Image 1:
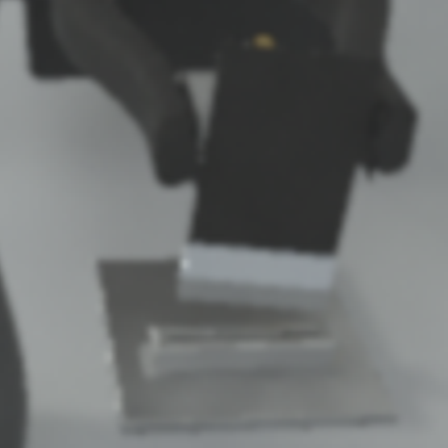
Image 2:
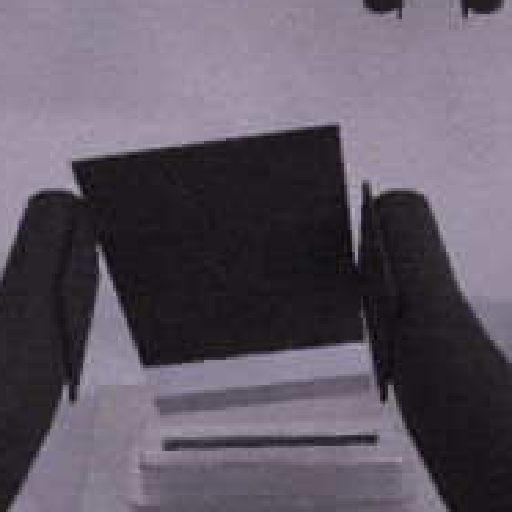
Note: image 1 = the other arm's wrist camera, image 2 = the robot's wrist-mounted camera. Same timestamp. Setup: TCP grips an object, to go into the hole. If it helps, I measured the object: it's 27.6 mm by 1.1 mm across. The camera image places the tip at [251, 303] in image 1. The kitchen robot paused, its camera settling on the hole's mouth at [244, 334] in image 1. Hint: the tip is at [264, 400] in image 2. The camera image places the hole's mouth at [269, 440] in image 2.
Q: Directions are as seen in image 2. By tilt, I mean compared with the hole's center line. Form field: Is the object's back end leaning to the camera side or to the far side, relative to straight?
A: The back end leans 9.6° to the camera side.

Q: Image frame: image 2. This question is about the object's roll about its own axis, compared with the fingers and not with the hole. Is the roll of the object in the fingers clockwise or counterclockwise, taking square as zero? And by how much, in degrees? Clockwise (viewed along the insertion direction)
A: 1.1 degrees counterclockwise

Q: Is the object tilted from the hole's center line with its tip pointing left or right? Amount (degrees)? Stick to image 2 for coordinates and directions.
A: 6.9 degrees right

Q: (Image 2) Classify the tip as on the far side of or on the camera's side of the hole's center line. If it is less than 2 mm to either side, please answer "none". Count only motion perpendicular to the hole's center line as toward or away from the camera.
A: none
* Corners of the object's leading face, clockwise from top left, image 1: [177, 296], [322, 308], [323, 310], [178, 298]
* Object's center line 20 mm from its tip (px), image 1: [273, 195]
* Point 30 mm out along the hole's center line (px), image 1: [262, 182]
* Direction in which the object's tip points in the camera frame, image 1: [-0.13, 0.87, 0.47]
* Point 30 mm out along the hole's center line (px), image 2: [263, 258]
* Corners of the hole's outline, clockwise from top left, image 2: [163, 439], [376, 432], [377, 442], [162, 449]
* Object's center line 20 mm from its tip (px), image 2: [240, 299]
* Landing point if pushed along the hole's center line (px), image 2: [265, 438]
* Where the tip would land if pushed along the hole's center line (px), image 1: [247, 335]
